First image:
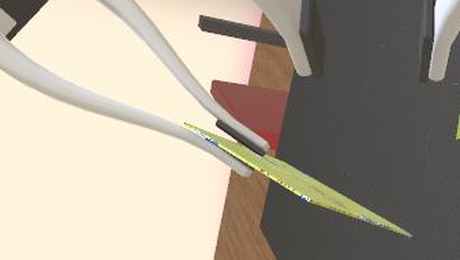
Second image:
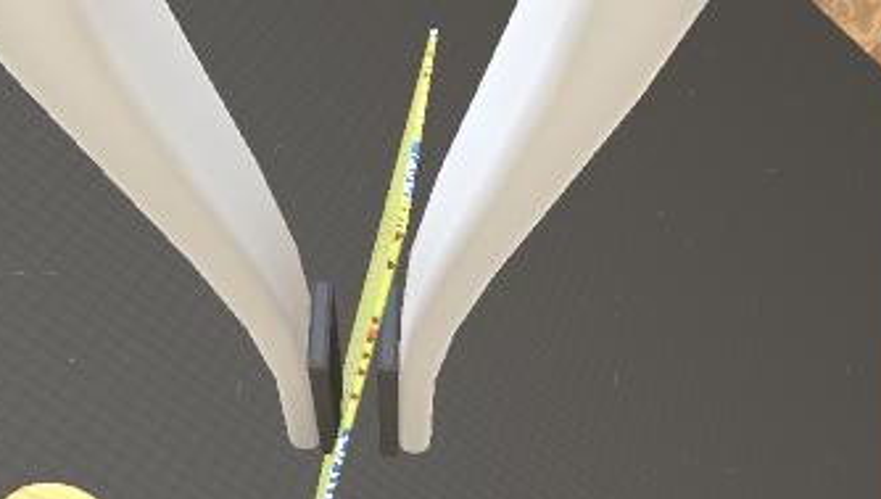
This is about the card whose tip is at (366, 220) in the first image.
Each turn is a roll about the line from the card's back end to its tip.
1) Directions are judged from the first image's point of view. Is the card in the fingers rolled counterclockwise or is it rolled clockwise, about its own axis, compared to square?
counterclockwise
